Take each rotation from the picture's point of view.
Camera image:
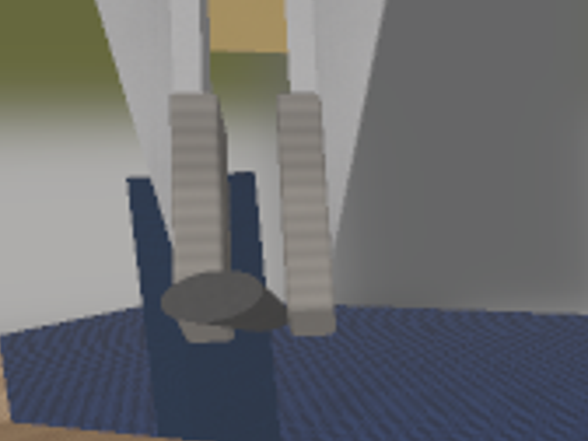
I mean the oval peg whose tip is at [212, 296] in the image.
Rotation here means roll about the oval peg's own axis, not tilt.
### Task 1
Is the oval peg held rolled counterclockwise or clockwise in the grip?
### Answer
counterclockwise
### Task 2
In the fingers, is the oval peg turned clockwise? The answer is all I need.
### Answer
no
